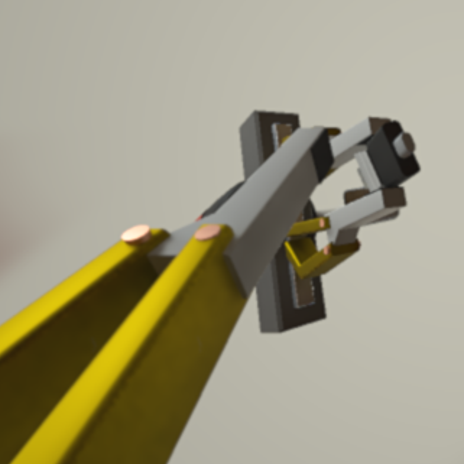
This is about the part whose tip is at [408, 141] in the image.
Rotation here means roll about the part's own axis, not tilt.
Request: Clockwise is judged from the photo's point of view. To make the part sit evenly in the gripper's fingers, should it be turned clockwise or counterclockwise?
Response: clockwise

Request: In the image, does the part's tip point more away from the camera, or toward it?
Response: toward

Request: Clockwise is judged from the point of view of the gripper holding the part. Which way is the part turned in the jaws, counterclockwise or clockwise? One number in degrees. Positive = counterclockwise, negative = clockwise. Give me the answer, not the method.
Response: -14
